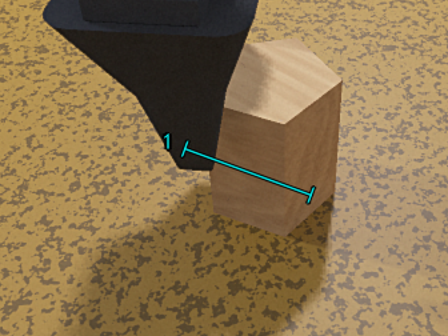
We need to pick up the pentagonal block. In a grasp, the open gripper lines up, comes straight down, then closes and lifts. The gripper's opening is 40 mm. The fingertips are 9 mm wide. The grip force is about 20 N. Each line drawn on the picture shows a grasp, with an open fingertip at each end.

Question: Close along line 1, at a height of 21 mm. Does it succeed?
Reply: Yes.
